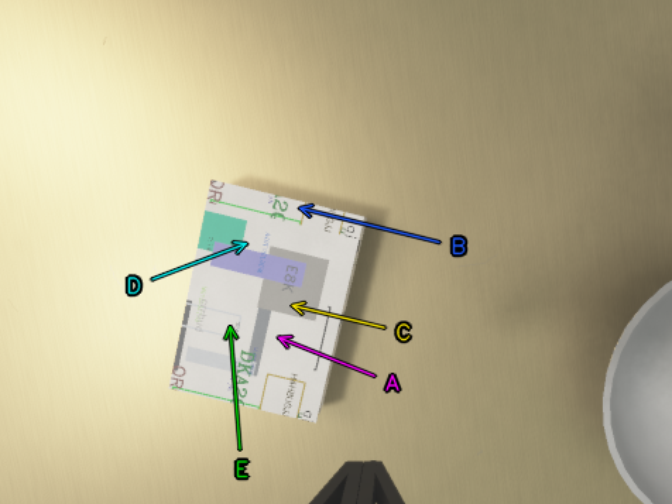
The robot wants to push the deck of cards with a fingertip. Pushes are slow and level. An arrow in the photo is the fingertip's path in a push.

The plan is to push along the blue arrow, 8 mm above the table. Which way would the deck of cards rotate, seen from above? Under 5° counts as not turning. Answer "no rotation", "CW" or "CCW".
CCW

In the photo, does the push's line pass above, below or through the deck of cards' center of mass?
Above it

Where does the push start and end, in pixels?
From [439, 242] to [300, 208]
